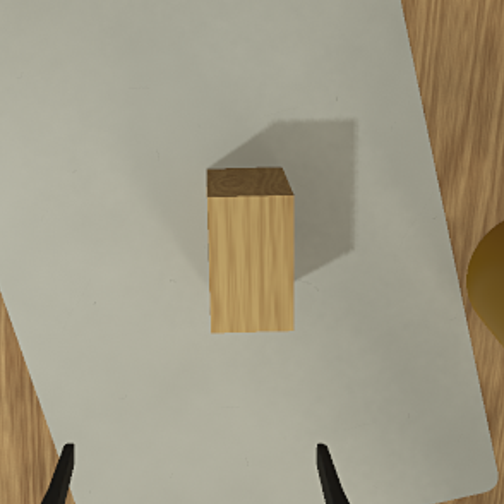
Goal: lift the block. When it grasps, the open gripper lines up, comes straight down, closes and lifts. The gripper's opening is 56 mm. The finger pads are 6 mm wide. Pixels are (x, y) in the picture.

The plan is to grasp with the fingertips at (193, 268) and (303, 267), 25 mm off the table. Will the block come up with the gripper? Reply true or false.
true
